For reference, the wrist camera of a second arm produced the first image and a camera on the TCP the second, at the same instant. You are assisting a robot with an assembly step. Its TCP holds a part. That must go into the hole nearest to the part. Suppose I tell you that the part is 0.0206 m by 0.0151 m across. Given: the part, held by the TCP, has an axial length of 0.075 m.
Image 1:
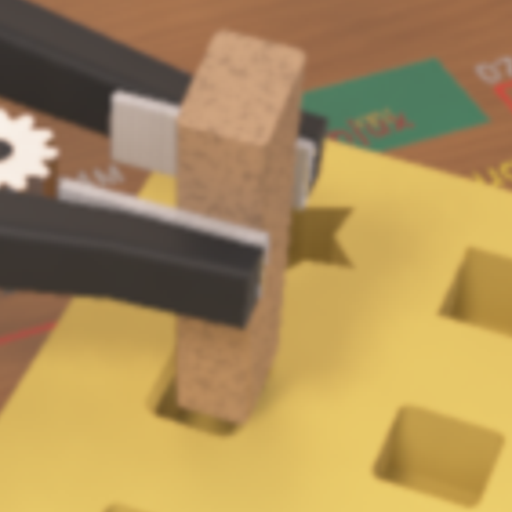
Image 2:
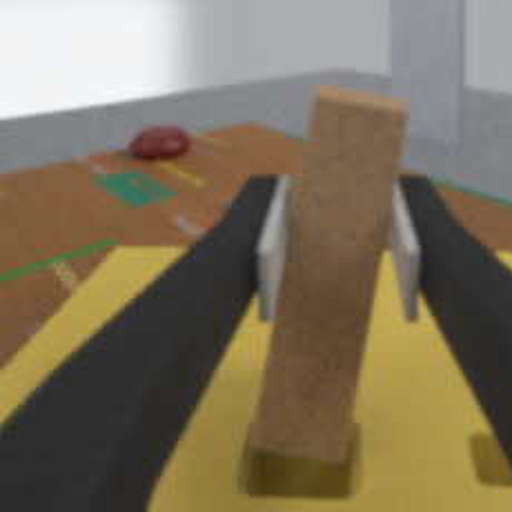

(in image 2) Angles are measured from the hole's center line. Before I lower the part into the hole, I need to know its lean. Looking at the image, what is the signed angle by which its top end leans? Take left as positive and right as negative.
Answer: -11°
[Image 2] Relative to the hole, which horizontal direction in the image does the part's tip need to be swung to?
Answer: Right
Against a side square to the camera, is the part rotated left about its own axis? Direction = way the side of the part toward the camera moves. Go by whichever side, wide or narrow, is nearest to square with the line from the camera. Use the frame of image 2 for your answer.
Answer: No
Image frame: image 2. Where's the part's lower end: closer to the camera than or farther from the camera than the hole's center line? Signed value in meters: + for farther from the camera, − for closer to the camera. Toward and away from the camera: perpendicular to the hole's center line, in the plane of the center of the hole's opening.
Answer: 0.0033
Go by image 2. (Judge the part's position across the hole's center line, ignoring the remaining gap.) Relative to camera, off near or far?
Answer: Far
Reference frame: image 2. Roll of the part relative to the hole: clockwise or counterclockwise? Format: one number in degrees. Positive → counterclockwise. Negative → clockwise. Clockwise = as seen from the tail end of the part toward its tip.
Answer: 2
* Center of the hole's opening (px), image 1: (210, 383)
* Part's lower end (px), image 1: (228, 374)
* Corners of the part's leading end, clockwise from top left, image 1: (209, 323), (280, 343), (247, 425), (174, 404)
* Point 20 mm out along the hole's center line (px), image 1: (218, 306)
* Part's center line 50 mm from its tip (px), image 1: (236, 198)
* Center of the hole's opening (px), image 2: (301, 453)
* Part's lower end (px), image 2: (299, 426)
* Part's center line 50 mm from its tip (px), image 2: (340, 207)
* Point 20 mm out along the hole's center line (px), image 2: (301, 361)
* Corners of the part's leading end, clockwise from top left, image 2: (259, 392), (344, 408), (345, 465), (248, 447)
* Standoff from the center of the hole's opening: 0.0031 m
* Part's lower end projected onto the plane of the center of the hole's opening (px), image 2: (299, 440)
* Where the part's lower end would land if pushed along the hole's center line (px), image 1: (226, 385)
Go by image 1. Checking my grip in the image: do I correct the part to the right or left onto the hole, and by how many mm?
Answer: Left, 3.3 mm
